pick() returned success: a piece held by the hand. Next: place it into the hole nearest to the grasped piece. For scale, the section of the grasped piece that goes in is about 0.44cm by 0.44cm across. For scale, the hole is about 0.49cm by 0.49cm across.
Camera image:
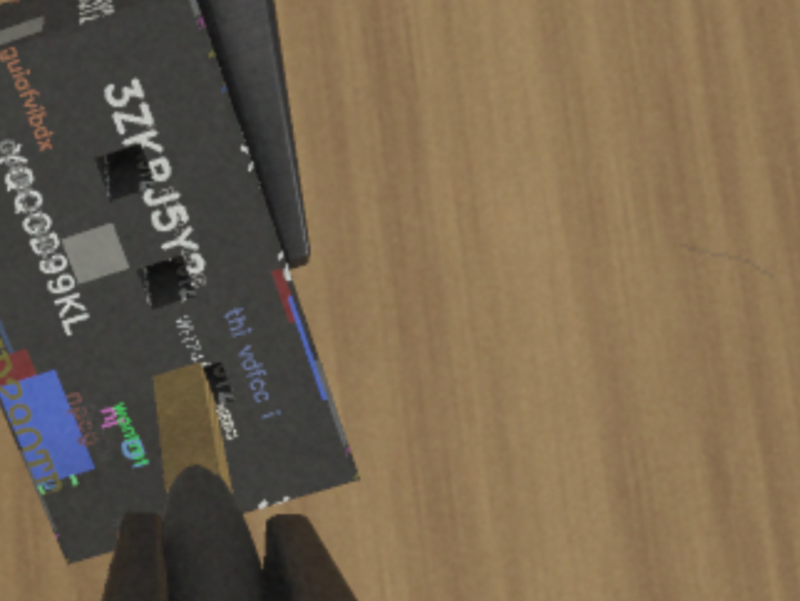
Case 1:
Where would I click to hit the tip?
(183, 384)
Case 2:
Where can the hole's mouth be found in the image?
(166, 283)
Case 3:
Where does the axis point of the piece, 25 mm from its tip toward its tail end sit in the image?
(209, 555)
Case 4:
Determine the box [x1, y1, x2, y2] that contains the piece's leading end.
[159, 363, 207, 405]
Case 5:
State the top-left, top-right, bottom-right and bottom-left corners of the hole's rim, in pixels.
(136, 269), (181, 255), (196, 296), (151, 310)
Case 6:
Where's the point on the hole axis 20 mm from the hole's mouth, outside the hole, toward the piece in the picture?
(181, 380)
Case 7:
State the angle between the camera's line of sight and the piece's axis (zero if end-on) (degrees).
30.1°
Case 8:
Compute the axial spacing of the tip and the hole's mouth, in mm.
20.7 mm
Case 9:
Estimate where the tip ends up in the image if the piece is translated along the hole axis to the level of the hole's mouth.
(168, 283)
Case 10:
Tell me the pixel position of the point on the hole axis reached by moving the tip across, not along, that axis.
(181, 384)
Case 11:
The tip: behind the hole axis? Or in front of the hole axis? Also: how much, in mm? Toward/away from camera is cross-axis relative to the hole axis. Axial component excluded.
0.0 mm
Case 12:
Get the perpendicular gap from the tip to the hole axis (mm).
0.2 mm
